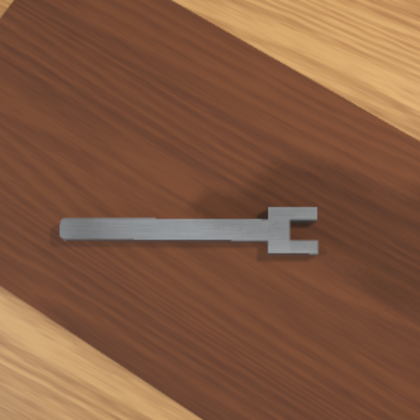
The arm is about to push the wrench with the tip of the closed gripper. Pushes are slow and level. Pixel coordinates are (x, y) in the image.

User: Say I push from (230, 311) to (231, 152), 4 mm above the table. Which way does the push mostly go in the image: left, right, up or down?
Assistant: up

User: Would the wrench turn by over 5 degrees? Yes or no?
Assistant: Yes
